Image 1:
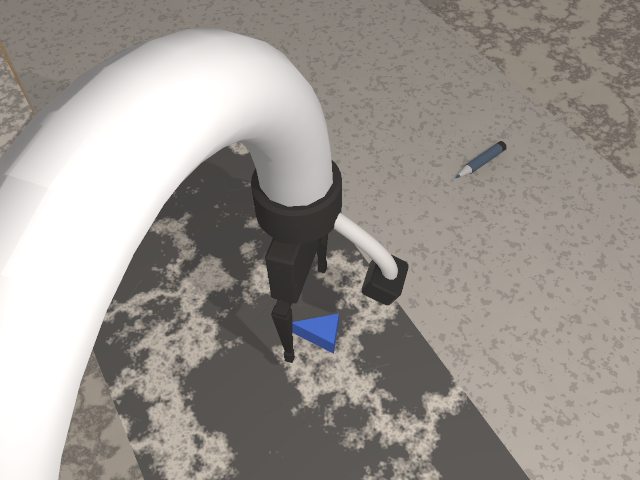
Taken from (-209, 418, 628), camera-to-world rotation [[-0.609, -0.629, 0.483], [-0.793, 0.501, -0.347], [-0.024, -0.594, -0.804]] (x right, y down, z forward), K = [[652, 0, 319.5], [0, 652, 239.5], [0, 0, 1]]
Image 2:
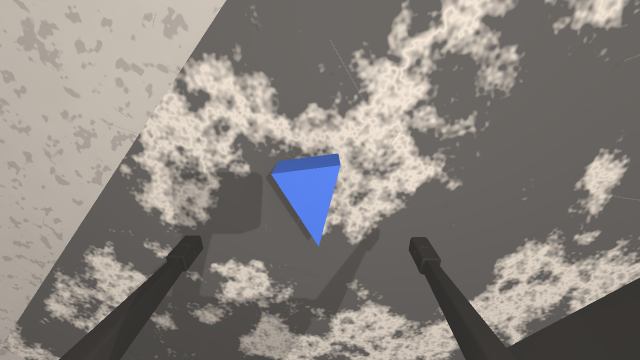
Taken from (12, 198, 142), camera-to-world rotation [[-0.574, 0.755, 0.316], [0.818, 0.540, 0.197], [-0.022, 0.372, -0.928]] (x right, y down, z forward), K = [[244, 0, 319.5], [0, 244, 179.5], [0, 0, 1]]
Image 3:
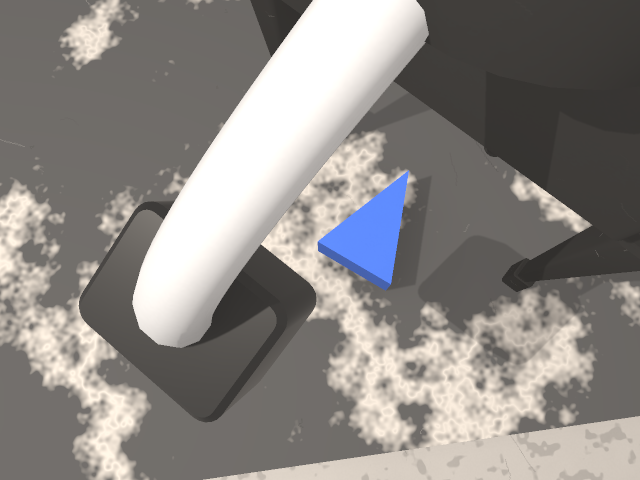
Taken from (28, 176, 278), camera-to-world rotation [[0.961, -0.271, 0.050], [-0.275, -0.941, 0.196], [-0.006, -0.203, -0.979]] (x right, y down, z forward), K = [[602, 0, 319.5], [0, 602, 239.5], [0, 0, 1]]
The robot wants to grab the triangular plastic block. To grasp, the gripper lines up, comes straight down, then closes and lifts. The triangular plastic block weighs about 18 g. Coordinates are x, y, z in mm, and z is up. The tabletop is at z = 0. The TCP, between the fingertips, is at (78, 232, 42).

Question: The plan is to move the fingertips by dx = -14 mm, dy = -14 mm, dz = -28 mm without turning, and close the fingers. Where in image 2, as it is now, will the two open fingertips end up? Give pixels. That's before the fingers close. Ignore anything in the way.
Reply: (213, 183) and (392, 184)

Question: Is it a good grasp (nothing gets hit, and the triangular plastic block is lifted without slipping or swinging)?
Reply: Yes.

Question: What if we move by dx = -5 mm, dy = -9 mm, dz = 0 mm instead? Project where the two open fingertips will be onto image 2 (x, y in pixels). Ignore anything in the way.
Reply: (189, 225) and (402, 227)

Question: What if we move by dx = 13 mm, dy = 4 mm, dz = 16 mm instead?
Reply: (182, 286) and (407, 289)

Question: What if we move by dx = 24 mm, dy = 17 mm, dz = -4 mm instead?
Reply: (215, 281) and (399, 283)
